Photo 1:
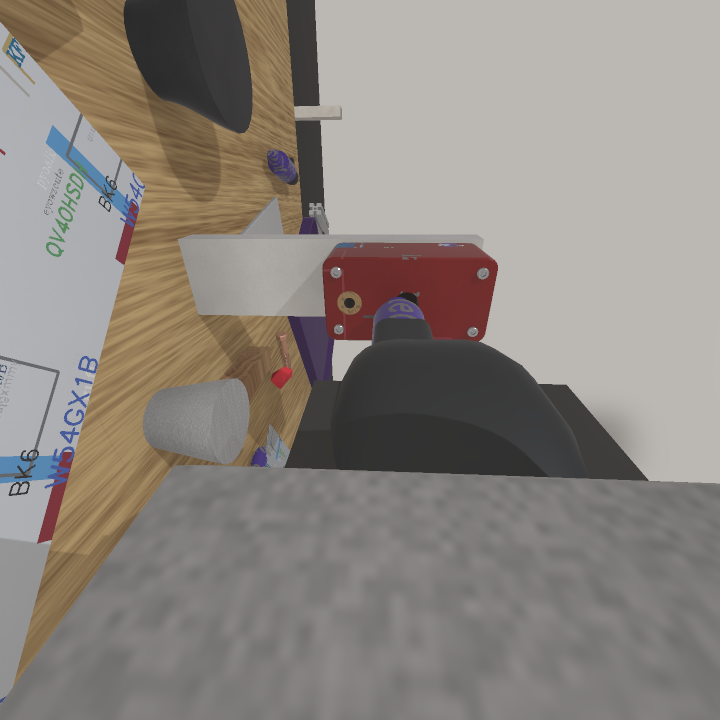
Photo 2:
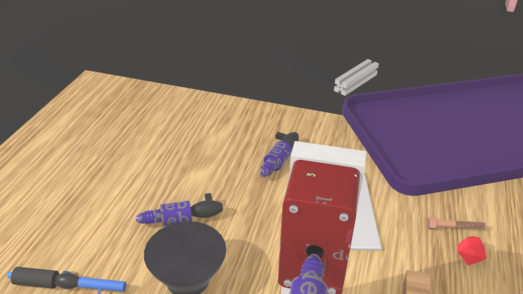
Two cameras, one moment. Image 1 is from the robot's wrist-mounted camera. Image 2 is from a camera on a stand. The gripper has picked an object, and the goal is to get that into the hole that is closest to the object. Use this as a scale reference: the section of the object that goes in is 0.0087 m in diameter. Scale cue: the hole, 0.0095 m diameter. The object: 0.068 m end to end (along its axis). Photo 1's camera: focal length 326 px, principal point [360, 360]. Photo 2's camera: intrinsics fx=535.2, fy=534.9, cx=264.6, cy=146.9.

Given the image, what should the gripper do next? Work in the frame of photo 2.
Shift the object 3.7 mm towards the camera. Then slide it straight in.
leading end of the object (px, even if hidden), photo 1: [396, 304]
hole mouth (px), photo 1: [406, 303]
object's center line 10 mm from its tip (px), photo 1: [397, 313]
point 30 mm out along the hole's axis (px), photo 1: [411, 336]
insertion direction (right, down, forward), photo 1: [0.07, -0.49, 0.87]
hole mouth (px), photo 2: [314, 251]
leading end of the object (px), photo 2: [314, 257]
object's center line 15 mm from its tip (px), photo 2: [310, 280]
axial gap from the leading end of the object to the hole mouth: 0.1 mm
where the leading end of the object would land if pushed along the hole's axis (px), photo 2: [314, 256]
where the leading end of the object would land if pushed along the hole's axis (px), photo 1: [396, 304]

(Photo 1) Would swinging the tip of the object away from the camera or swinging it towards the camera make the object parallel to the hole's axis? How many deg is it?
0 deg

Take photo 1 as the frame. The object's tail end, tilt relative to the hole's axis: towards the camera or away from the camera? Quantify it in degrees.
0 deg
